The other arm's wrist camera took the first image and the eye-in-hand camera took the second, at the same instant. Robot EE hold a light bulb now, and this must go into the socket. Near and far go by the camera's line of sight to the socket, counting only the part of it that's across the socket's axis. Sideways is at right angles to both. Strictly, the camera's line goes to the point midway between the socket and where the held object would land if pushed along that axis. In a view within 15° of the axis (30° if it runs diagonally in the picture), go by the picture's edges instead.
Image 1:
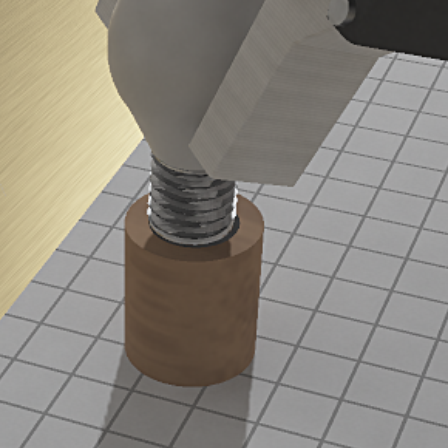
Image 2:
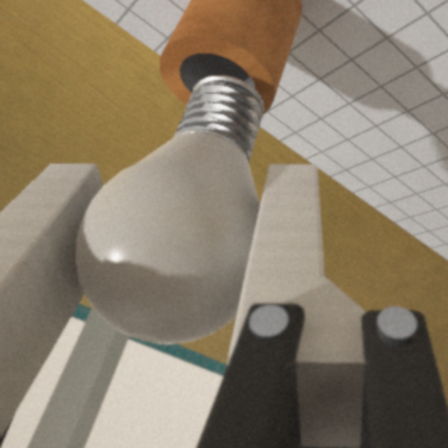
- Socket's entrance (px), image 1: (194, 221)
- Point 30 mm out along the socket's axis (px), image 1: (199, 84)
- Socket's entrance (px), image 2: (217, 82)
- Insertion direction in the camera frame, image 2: [0.18, -0.79, 0.58]
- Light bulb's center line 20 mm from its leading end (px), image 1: (197, 131)
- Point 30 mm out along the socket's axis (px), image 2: (170, 191)
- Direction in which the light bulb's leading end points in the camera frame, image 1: [-0.01, 0.76, 0.65]
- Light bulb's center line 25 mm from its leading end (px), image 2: (197, 190)
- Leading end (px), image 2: (229, 100)
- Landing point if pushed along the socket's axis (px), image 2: (233, 91)
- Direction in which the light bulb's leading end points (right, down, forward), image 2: [0.14, -0.79, 0.60]
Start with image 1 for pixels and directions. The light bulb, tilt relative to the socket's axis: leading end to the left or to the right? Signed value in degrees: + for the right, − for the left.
-2
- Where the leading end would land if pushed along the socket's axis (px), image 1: (190, 233)
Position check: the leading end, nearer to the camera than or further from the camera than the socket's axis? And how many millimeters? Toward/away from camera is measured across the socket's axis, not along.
4 mm nearer
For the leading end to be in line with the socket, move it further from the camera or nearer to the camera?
Further
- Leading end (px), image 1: (190, 221)
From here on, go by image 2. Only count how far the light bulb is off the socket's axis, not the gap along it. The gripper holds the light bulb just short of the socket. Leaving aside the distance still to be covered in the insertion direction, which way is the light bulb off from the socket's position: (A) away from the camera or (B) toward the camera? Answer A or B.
A
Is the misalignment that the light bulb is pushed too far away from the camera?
Yes
